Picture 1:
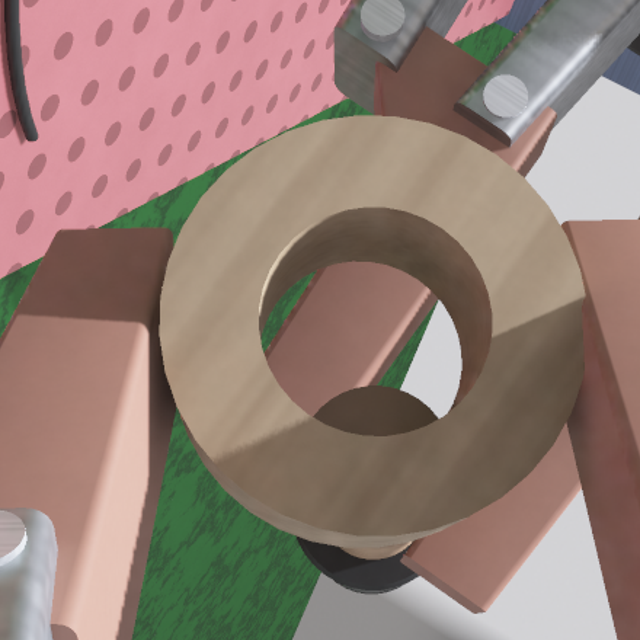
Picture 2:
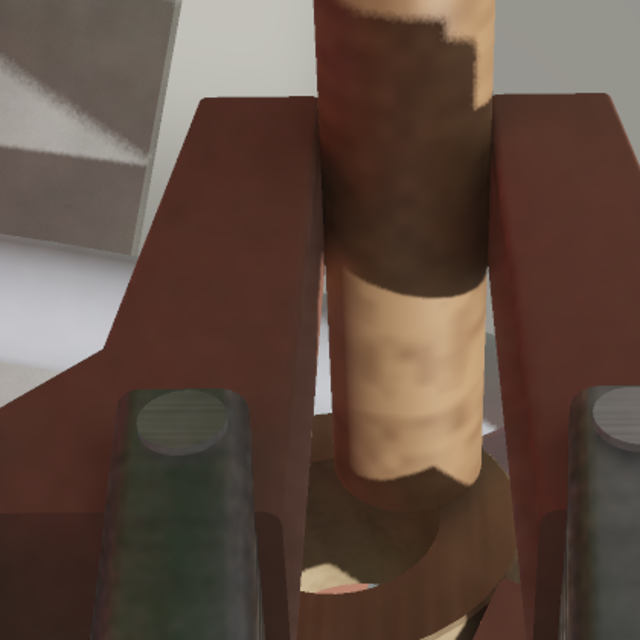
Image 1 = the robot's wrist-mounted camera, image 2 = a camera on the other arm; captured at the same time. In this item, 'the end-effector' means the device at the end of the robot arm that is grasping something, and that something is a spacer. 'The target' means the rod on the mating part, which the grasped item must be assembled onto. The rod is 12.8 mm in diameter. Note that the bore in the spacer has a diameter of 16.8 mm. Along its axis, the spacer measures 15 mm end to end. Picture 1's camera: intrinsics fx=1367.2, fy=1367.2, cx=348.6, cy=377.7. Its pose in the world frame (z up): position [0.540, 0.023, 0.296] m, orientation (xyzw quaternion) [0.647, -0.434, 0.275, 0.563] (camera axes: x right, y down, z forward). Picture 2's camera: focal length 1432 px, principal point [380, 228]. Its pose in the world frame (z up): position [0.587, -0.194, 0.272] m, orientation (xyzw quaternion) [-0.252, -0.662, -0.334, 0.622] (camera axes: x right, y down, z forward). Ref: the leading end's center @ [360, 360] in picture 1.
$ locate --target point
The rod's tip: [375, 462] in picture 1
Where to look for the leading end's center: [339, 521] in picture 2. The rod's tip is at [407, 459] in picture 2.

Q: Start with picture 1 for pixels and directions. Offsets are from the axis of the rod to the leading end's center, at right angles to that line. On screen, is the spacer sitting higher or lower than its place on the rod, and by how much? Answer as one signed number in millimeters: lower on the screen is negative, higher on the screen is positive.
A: +8 mm
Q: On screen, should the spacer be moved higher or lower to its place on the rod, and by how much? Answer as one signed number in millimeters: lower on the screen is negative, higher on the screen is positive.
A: -8 mm
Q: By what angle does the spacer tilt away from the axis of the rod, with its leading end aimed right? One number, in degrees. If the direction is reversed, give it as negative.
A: -5
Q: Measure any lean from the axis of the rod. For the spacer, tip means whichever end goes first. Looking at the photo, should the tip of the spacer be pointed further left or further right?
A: It should be pointed further right.
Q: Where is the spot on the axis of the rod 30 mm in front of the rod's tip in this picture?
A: [377, 413]
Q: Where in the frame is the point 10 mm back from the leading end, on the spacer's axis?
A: [370, 334]
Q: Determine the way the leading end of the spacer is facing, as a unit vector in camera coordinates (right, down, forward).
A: [-0.07, 0.18, 0.98]
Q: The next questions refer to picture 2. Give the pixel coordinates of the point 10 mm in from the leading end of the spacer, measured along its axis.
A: [349, 608]
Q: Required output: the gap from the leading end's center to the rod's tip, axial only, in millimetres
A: 1
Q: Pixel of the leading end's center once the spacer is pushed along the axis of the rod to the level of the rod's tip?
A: [339, 509]
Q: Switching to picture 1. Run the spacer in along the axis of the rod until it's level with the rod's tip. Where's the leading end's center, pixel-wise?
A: [360, 362]
